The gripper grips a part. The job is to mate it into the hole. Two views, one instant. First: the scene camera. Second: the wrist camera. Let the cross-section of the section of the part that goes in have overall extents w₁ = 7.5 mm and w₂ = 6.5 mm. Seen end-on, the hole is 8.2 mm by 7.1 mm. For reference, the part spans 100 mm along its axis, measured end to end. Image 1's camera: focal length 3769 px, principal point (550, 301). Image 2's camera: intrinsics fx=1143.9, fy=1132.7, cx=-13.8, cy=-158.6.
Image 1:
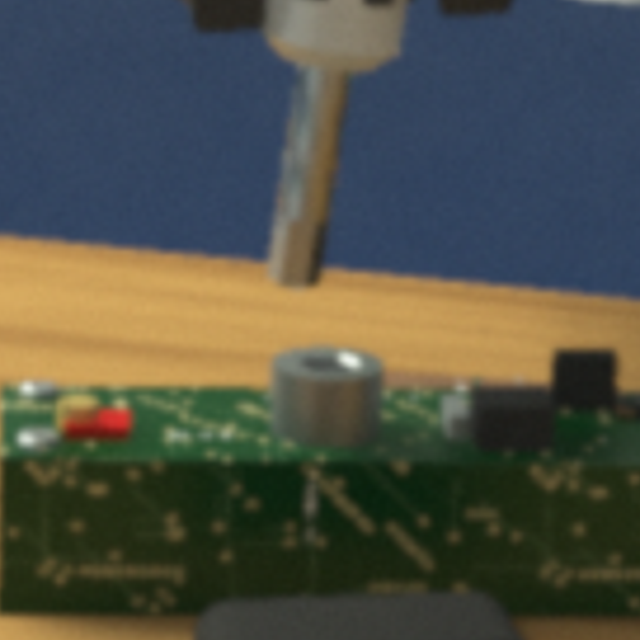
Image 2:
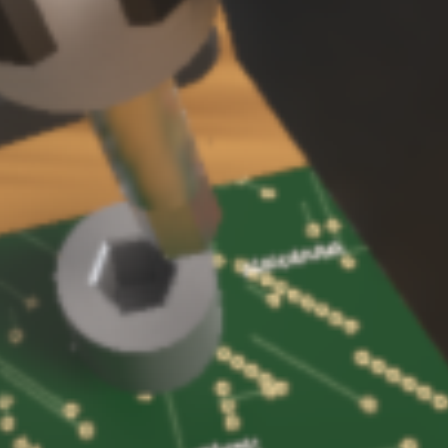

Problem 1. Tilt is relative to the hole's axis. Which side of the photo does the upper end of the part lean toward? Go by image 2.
The left.

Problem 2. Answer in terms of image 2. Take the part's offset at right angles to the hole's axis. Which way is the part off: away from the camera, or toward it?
toward

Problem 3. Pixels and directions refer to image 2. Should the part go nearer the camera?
No

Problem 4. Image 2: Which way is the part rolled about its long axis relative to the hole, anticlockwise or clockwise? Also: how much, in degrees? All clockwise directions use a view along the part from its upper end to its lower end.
6° clockwise

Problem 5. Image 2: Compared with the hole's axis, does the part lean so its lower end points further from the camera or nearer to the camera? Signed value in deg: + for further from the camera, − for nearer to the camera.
1

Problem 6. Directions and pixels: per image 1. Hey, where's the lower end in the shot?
(292, 283)

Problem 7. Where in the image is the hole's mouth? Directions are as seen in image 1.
(328, 362)

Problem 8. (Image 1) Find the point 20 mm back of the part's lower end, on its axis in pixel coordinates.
(313, 145)

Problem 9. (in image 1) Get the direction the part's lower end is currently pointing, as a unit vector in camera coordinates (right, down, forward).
[-0.16, 0.96, 0.25]

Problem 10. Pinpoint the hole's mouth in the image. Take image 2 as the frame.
(134, 272)

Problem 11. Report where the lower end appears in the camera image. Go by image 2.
(182, 225)

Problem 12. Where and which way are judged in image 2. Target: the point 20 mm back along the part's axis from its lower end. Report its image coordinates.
(134, 109)

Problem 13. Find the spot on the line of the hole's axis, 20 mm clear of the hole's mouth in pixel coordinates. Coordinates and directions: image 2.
(109, 165)

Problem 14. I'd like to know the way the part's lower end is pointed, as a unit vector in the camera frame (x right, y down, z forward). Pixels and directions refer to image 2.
[0.30, 0.69, 0.65]

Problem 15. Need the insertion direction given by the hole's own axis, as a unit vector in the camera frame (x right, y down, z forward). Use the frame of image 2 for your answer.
[0.20, 0.73, 0.66]

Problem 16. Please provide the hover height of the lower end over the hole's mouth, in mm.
10.9

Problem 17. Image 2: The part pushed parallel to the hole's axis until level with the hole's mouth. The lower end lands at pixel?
(191, 280)

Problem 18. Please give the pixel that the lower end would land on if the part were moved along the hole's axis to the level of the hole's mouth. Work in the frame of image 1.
(290, 357)

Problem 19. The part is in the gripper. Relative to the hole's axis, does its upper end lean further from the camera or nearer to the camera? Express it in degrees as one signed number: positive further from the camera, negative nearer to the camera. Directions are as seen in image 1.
1
